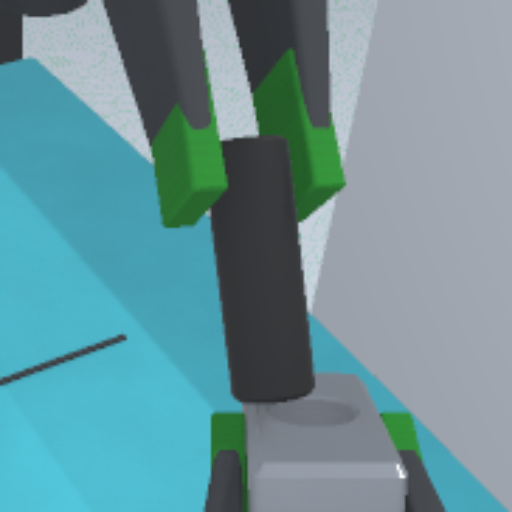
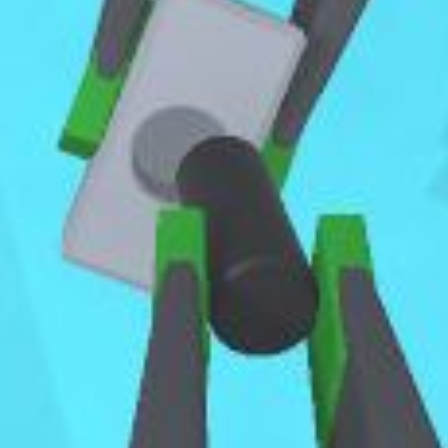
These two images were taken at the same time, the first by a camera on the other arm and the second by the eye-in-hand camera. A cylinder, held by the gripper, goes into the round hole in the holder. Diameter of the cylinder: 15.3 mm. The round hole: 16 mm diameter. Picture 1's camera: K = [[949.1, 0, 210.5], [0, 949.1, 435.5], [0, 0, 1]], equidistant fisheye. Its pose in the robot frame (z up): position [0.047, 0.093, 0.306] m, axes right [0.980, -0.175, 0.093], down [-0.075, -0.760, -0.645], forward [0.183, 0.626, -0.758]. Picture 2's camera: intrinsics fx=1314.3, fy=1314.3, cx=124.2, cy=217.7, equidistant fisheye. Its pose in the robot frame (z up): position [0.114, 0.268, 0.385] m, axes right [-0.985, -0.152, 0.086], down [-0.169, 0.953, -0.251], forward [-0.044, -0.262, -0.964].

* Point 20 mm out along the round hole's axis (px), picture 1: [316, 303]
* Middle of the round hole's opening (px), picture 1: [313, 410]
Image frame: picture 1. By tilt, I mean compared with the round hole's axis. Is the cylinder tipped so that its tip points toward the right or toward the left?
Its tip points toward the right.
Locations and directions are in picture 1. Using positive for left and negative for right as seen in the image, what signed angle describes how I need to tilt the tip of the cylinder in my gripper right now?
7.7°
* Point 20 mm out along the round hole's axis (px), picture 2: [186, 182]
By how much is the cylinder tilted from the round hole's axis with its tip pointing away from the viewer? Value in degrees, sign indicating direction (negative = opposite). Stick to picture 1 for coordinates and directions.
-7.6
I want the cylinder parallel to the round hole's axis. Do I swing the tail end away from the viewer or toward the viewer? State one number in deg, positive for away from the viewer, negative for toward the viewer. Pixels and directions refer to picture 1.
-7.6
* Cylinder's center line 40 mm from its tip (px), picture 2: [258, 289]
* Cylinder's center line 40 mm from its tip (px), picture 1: [248, 174]
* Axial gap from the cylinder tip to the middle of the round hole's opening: 2.6 mm
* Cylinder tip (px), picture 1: [274, 396]
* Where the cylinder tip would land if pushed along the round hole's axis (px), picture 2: [220, 173]
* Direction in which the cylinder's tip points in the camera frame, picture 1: [0.12, 0.97, 0.22]
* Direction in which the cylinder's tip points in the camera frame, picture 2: [-0.06, -0.41, 0.91]
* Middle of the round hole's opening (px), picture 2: [180, 156]
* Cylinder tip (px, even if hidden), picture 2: [221, 177]
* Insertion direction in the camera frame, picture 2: [0.00, -0.24, 0.97]
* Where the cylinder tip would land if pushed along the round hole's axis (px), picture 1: [273, 409]
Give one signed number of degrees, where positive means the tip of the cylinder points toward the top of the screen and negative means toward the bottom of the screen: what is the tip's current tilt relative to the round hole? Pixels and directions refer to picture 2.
10.2
